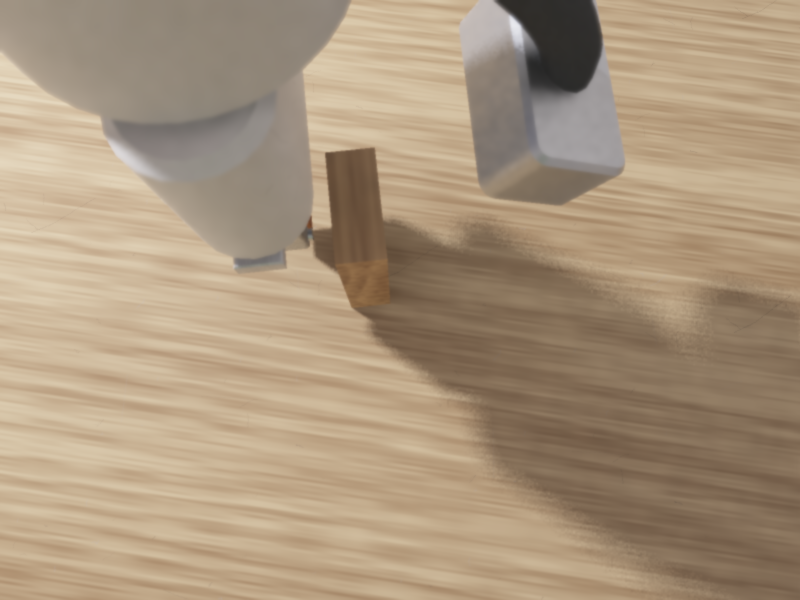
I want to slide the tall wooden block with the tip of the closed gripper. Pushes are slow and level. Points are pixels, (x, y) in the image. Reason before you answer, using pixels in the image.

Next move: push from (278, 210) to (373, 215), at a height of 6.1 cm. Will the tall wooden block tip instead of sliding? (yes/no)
Center of mass: (361, 237)
The push is 6.1 cm up, and the edge of the base is 0.8 cm past the center of mass.
Tipping takes table friction over about 0.1, and most tables have more.
Answer: yes
